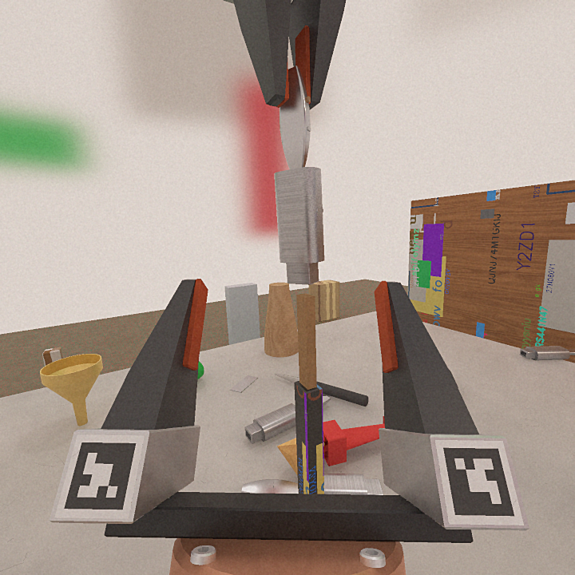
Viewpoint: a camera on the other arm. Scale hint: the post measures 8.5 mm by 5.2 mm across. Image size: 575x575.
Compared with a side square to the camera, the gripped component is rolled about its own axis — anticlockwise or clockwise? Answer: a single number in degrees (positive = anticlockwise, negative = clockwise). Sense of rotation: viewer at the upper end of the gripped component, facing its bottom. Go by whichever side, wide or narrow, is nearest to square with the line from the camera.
-31.3
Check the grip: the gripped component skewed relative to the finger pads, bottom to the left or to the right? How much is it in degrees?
right, 1.4°
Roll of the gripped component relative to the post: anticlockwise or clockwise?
anticlockwise
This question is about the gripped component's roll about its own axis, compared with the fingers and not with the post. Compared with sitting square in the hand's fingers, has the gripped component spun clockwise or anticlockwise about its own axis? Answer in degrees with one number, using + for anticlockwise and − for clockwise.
+29.8
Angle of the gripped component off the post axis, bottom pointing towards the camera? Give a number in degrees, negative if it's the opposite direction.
-0.6
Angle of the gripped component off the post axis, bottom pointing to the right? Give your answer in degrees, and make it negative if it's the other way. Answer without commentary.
+1.3
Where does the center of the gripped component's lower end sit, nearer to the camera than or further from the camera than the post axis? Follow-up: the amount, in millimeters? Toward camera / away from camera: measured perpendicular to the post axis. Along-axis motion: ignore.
Can't tell exactly from this view: somewhere between 4 mm nearer and 6 mm further. A closer look or another angle would help.
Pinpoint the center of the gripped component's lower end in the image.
(303, 282)
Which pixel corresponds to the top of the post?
(305, 295)
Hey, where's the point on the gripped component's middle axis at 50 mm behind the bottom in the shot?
(297, 172)
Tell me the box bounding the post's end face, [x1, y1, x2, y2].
[296, 293, 314, 297]
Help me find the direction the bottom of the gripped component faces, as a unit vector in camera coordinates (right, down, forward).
[0.06, 0.98, 0.19]
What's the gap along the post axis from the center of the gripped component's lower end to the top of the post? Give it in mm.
6 mm
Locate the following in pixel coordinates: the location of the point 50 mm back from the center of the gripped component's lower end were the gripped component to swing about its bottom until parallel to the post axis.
(300, 172)
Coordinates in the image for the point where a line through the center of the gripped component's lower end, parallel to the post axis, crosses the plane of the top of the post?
(303, 295)
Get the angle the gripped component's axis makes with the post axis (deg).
1.4°
